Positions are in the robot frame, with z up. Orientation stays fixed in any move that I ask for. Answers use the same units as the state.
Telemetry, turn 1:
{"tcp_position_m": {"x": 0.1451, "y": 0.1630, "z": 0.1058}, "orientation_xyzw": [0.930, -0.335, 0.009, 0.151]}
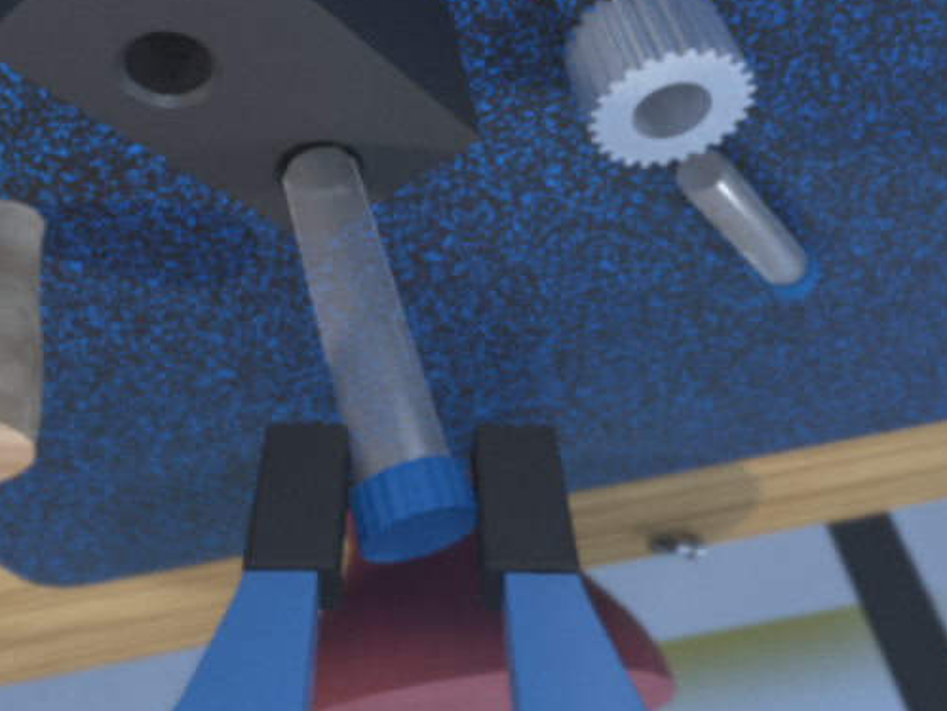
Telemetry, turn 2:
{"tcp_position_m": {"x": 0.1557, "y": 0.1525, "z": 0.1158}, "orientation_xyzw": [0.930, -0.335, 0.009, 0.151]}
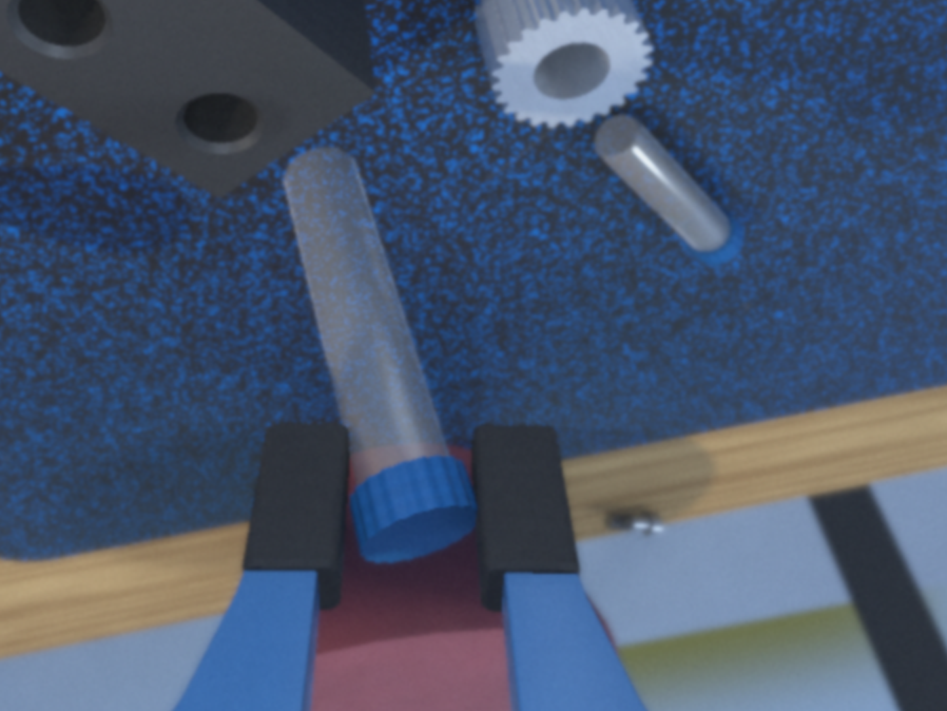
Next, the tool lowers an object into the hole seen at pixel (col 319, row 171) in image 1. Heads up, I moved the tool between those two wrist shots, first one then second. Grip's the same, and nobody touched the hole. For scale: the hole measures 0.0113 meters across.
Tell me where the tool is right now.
{"x": 0.1557, "y": 0.1525, "z": 0.1158}
